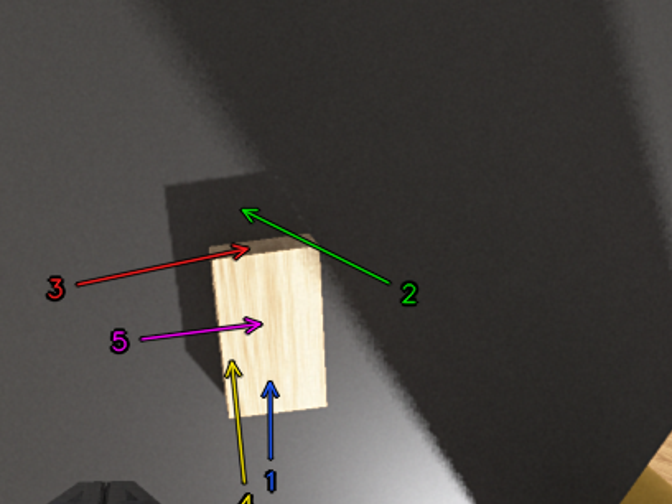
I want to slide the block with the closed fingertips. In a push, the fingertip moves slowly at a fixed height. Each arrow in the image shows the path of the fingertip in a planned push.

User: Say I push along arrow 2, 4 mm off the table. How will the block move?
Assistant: It slides, and turns counterclockwise by about 40° (seen from above).
